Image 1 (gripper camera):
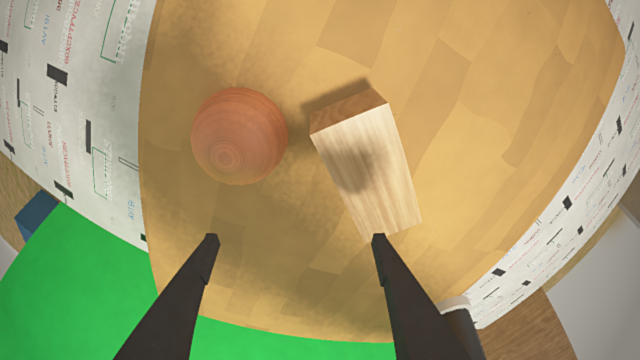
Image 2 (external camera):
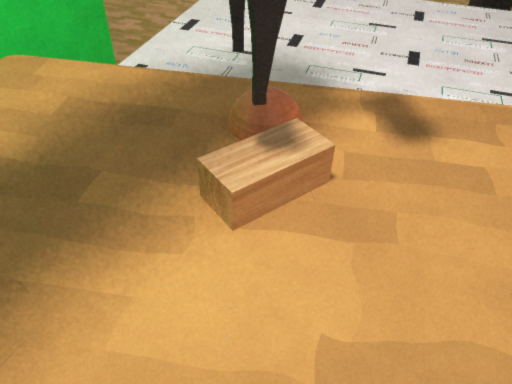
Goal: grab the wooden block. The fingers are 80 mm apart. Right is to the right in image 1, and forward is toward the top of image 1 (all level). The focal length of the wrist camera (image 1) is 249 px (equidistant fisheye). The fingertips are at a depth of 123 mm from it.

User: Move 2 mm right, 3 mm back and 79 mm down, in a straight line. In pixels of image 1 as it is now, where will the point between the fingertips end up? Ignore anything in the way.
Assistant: [302, 166]

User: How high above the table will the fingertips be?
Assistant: -3 mm

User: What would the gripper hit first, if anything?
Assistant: The wooden block

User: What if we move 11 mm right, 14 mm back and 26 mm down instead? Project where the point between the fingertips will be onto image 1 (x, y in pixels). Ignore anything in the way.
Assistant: [314, 224]

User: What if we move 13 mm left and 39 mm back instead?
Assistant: [276, 281]

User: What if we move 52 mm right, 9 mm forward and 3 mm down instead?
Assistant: [396, 219]

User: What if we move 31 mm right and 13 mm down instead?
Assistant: [350, 222]
